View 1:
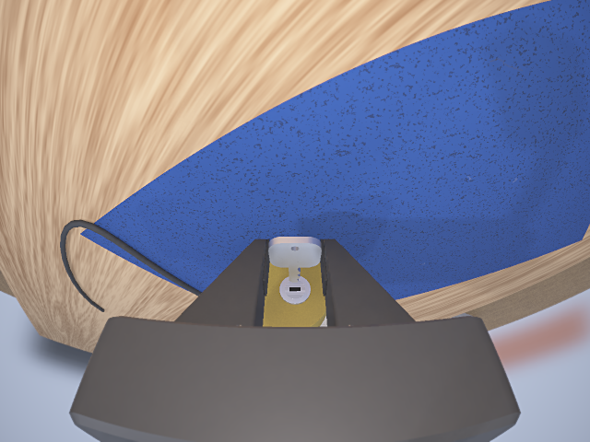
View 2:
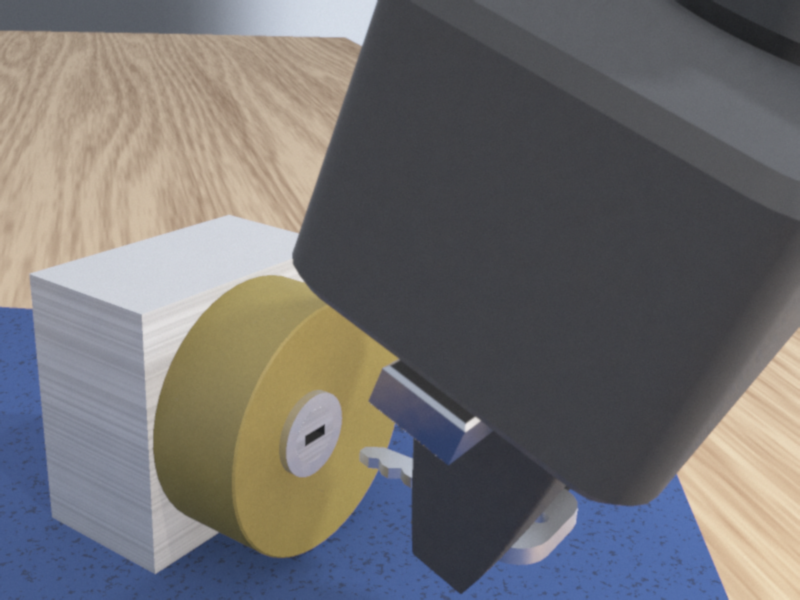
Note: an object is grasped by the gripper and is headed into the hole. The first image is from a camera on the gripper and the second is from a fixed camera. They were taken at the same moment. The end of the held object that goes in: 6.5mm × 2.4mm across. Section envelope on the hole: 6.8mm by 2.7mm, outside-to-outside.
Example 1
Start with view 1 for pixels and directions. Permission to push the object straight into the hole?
Yes. It's lined up and straight, so push it straight in.
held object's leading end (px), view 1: x=294, y=280
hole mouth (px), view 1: x=295, y=289
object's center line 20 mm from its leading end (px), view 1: x=294, y=265
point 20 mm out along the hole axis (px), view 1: x=294, y=275
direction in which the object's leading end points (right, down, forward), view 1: [0.00, 0.57, 0.82]
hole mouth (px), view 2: x=315, y=435
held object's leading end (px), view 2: x=362, y=454
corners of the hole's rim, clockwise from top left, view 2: x=305, y=435, x=325, y=423, x=324, y=434, x=304, y=446
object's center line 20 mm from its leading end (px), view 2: x=443, y=486
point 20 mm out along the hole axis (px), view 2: x=391, y=465
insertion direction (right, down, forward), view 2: [-0.83, -0.24, 0.51]
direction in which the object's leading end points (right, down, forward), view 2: [-0.82, -0.24, 0.51]
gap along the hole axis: 1.26 cm
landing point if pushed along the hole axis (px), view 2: x=315, y=435
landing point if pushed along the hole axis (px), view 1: x=295, y=289
